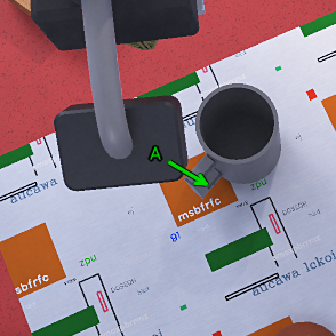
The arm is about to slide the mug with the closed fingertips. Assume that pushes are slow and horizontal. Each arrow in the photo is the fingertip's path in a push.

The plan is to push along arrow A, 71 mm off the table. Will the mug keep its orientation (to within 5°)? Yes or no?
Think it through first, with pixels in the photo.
The push goes from [169, 162] to [205, 183].
In the photo, it goes mostly right.
The center of mass is at [236, 143]. Projected to the push's height, it's at [233, 133].
The push's line passes below the center of mass.
Pushing right, below the center of mass, turns it counterclockwise.
Answer: No
